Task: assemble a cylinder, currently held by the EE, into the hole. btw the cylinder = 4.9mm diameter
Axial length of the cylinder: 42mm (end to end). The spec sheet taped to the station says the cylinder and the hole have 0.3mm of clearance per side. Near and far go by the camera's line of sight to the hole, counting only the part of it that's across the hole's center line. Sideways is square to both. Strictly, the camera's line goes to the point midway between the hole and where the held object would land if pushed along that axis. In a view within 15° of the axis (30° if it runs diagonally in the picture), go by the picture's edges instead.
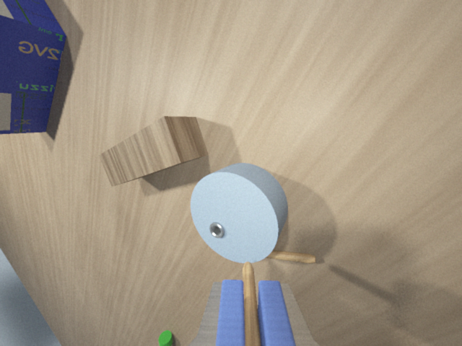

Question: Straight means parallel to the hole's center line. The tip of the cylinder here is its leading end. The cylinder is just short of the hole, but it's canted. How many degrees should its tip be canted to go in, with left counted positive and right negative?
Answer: -22°

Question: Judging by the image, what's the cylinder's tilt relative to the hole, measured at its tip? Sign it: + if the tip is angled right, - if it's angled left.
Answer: -22°

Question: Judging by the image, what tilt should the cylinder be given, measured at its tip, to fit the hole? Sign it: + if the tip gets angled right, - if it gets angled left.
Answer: 22°

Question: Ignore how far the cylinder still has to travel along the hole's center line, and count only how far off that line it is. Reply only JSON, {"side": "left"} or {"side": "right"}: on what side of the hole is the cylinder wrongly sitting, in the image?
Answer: {"side": "right"}

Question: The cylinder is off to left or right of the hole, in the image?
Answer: Right

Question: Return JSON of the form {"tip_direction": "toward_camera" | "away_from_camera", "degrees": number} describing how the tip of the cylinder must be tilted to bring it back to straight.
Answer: {"tip_direction": "toward_camera", "degrees": 14}
